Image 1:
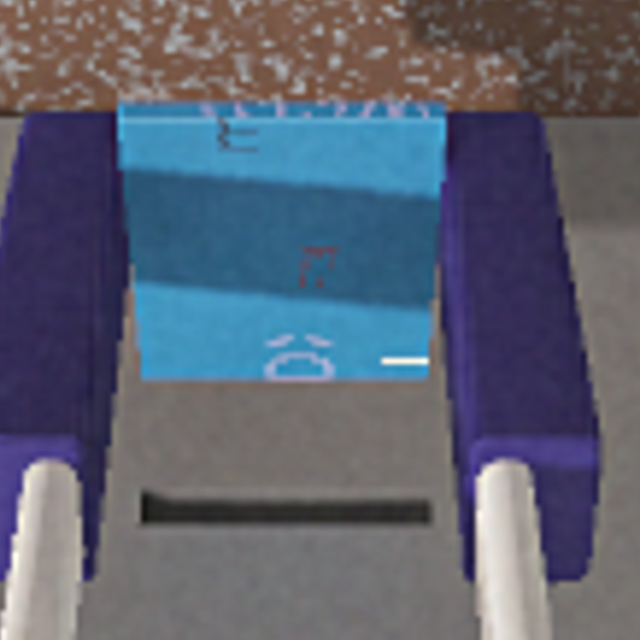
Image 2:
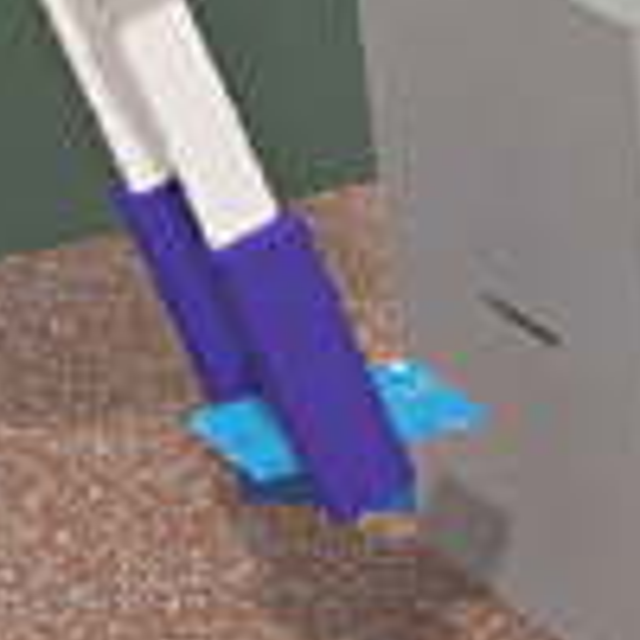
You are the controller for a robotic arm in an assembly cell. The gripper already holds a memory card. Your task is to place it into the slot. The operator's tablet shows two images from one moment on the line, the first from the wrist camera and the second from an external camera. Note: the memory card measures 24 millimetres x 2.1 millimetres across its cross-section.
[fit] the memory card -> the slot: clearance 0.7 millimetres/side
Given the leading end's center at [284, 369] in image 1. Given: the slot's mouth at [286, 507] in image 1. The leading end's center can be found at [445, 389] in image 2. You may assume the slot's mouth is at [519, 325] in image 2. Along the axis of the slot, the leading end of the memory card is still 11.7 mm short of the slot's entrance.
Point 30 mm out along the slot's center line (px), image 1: [283, 294]
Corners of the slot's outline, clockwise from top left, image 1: [141, 489], [431, 489], [432, 524], [139, 524]
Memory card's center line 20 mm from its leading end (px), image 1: [282, 216]
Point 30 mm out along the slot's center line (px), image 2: [314, 377]
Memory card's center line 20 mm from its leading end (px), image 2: [307, 425]
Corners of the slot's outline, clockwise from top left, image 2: [479, 288], [558, 337], [561, 362], [482, 312]
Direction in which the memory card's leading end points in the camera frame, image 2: [0.85, -0.21, 0.47]
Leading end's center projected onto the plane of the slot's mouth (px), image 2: [524, 369]
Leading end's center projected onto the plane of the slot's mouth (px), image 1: [285, 446]

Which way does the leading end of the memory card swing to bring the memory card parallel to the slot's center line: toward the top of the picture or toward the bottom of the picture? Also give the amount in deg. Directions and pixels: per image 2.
0°

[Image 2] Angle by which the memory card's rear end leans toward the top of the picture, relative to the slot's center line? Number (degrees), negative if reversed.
0

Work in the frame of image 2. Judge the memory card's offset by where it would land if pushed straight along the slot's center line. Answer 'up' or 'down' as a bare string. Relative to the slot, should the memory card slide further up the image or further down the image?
up

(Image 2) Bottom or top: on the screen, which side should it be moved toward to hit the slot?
top

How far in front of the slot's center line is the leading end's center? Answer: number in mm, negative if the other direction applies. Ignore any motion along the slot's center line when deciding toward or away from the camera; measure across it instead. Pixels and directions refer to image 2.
-2.2

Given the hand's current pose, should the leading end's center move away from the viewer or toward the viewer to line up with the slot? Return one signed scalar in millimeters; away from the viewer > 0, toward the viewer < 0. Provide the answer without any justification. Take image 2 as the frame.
-2.2
